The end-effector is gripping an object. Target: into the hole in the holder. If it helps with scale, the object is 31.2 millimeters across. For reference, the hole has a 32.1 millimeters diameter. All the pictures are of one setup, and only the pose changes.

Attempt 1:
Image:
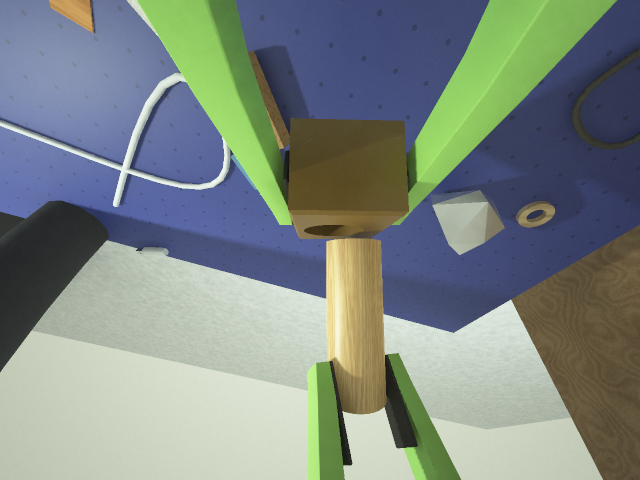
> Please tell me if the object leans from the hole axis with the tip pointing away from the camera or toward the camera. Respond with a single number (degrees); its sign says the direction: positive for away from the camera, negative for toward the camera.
-1
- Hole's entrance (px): (333, 231)
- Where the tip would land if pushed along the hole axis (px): (353, 234)

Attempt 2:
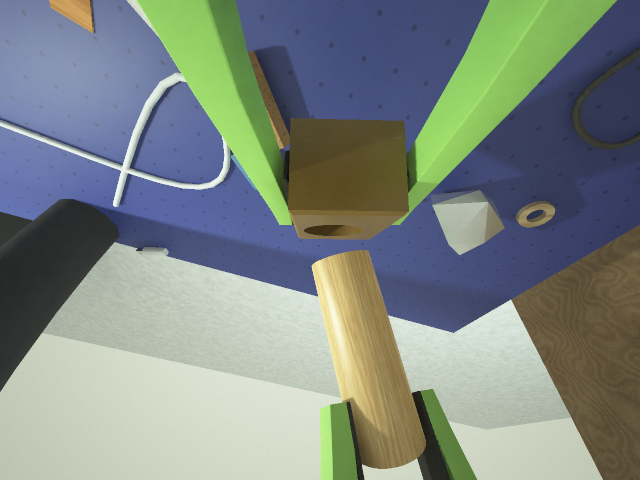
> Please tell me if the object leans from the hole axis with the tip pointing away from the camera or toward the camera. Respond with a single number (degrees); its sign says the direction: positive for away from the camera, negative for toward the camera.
+7
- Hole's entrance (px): (333, 231)
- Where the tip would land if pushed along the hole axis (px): (340, 231)

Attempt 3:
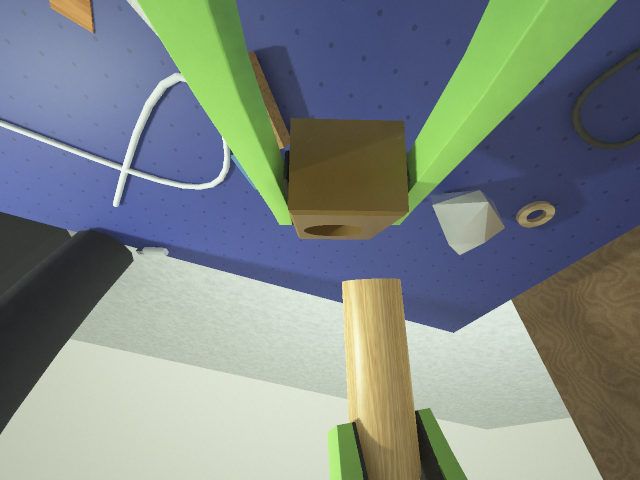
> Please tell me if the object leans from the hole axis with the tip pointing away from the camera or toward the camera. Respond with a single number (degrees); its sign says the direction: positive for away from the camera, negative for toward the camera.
+5
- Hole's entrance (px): (333, 231)
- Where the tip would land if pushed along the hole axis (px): (369, 232)

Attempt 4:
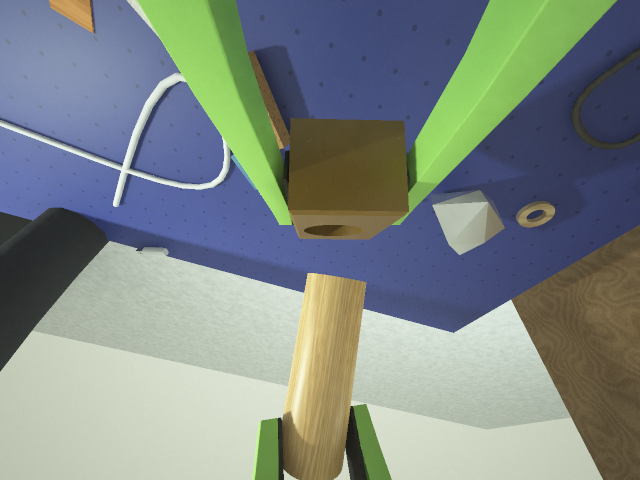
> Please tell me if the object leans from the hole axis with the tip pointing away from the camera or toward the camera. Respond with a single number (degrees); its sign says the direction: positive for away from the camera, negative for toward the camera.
+2
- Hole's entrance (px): (333, 231)
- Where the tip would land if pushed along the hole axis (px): (336, 231)
